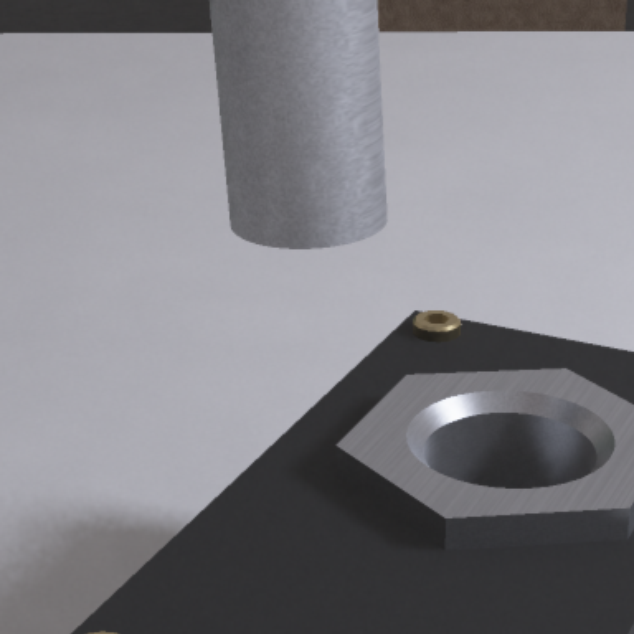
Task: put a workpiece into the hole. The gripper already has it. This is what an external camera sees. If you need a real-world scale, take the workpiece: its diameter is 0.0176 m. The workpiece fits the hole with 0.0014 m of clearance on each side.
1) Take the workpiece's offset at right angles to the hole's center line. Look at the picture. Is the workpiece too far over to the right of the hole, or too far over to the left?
left
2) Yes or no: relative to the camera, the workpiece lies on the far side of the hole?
Yes
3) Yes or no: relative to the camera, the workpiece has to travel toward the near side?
Yes
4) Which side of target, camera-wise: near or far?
Far.
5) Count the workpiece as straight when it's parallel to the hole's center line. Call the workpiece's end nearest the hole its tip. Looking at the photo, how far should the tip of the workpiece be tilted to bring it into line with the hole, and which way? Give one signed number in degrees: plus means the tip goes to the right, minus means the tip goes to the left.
-3°
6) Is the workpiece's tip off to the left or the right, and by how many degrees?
The right, 3°
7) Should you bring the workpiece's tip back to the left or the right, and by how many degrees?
The left, 3°
